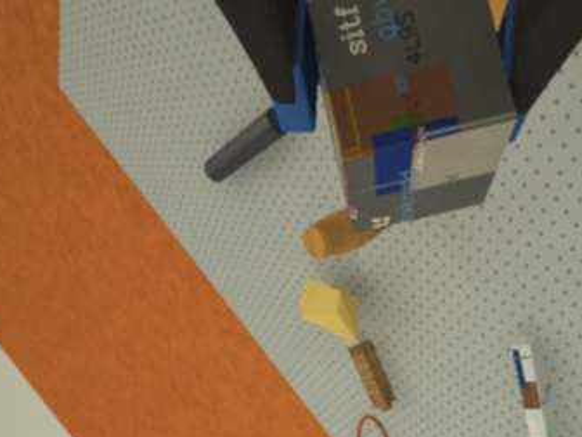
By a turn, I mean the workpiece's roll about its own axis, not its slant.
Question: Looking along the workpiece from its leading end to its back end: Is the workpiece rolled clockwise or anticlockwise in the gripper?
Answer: Clockwise
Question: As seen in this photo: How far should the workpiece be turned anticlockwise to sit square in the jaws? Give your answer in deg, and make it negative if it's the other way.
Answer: -16
